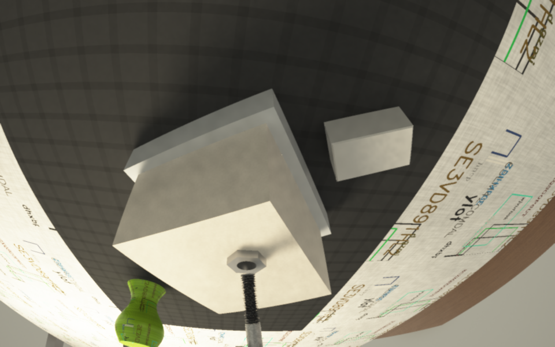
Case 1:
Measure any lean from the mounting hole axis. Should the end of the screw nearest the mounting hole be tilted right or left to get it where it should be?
right

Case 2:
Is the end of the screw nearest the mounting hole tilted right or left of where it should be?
left

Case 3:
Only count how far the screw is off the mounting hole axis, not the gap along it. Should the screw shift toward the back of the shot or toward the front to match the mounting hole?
Toward the front

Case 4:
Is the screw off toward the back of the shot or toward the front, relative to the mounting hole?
Toward the back

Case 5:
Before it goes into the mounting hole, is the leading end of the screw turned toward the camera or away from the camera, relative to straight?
toward

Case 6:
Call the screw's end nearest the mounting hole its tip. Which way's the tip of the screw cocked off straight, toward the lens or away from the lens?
Toward
